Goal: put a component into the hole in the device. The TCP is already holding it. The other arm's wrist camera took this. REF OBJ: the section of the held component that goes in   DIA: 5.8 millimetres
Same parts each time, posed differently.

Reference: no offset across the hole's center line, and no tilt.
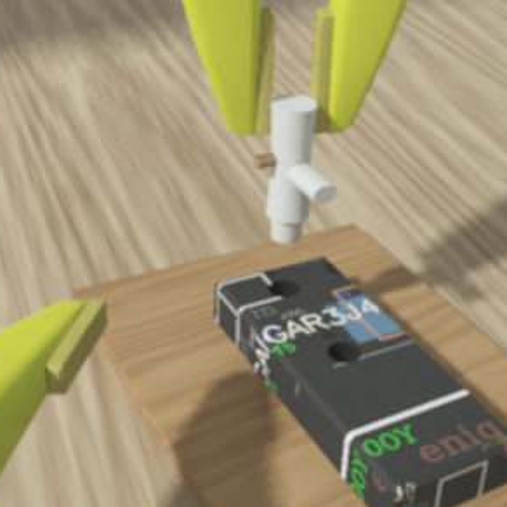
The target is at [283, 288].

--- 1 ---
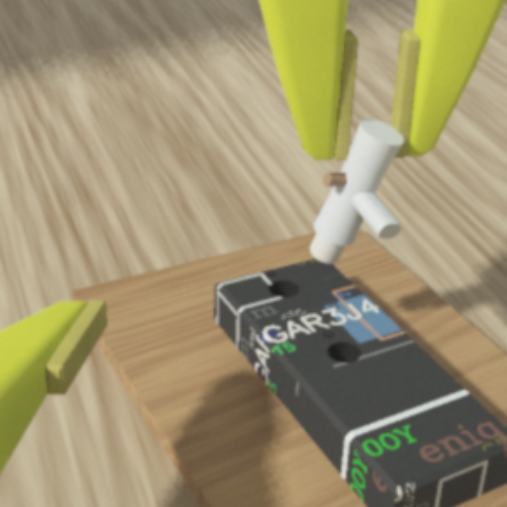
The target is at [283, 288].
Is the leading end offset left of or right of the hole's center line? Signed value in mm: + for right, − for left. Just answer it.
7.2

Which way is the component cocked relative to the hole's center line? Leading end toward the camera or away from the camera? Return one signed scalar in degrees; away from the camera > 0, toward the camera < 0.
2

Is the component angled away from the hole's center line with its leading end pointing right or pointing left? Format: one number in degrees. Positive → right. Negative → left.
-18

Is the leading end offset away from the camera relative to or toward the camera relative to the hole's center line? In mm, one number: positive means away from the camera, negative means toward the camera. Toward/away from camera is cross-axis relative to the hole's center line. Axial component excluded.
-4.6

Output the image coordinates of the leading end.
[324, 254]

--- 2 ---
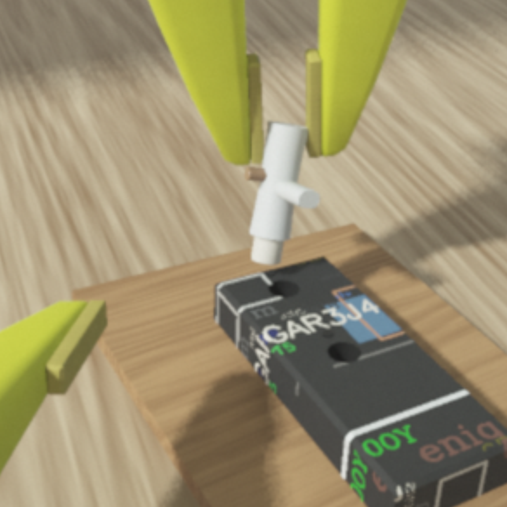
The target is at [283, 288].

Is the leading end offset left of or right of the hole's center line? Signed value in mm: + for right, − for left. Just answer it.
-3.7

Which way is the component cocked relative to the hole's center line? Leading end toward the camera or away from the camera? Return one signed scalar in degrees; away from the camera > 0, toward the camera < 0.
-20

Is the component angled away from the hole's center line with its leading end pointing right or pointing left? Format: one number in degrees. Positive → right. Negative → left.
-7

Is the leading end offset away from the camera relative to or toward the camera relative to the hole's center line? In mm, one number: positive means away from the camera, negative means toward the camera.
4.6

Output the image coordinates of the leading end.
[265, 261]

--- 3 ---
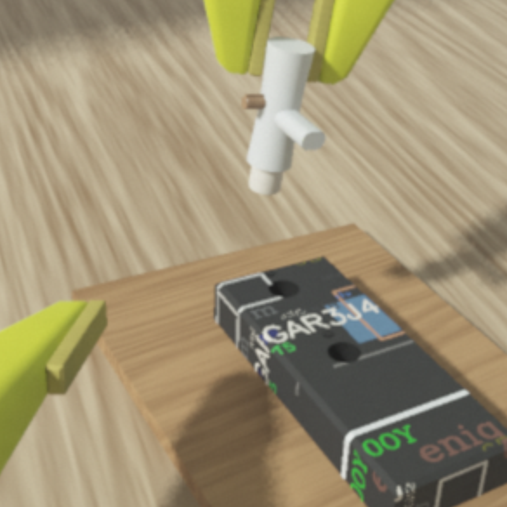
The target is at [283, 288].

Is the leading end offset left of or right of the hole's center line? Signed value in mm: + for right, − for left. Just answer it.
-4.5

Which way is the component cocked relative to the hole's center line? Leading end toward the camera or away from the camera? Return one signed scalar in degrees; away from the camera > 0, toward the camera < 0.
-2

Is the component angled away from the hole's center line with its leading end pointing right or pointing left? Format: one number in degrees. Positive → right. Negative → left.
-7

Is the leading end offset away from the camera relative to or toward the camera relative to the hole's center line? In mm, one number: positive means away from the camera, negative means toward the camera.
-1.4

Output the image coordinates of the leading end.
[264, 187]

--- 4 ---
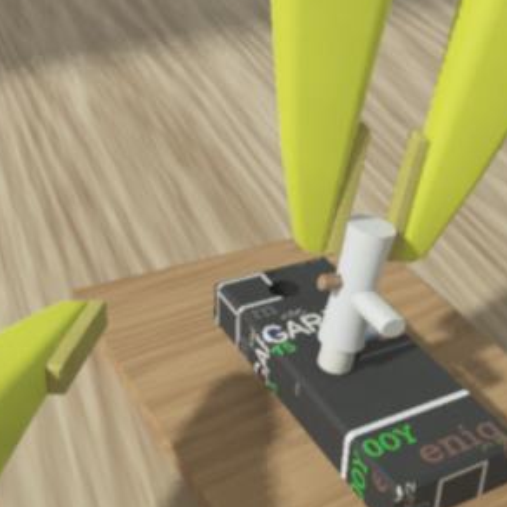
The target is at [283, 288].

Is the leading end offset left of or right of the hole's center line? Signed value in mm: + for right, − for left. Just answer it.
10.1

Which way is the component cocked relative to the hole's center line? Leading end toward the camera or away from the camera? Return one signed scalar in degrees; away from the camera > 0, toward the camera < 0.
-7

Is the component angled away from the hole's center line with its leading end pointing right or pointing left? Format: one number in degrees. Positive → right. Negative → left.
-9

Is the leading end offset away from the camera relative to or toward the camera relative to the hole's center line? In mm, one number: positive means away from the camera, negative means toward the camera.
-23.5

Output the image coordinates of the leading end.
[334, 364]

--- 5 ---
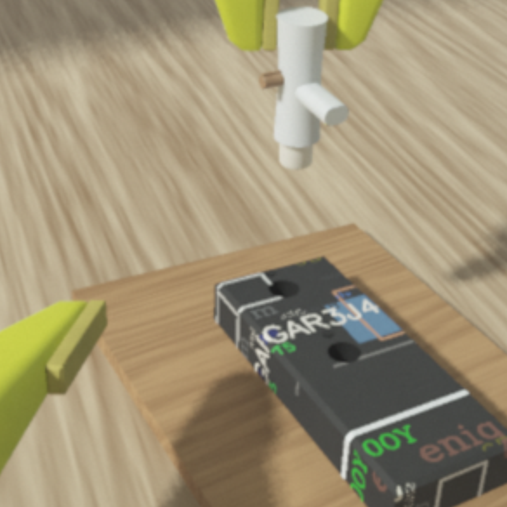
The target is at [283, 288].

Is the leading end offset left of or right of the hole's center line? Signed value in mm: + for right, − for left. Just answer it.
0.9

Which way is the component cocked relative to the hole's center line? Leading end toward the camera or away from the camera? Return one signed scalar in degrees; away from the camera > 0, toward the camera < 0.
4

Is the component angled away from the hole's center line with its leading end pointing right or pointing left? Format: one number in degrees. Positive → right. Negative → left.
1

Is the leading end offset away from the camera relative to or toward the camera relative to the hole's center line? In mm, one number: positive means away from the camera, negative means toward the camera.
-3.1

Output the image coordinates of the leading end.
[296, 161]

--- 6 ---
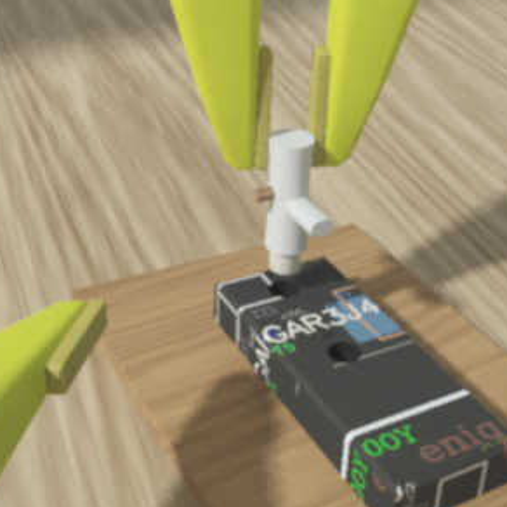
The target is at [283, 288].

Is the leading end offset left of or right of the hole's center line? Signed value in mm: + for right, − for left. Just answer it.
0.0

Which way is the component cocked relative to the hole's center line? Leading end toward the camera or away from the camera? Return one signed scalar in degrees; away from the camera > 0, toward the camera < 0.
0

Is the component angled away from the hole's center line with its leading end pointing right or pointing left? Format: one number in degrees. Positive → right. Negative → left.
0

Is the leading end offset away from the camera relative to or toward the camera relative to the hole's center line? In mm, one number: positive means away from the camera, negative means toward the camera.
-0.1

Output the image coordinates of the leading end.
[285, 266]

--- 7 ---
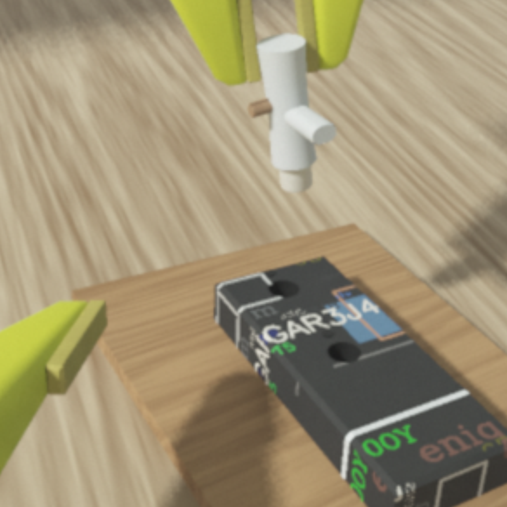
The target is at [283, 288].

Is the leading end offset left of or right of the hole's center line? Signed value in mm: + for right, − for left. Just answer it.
1.3

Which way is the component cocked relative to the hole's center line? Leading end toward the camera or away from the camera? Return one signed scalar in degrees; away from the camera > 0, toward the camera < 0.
2

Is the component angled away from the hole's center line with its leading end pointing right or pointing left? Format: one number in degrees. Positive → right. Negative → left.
9

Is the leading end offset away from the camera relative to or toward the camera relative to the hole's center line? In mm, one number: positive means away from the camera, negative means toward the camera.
-1.5

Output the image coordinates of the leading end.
[297, 184]
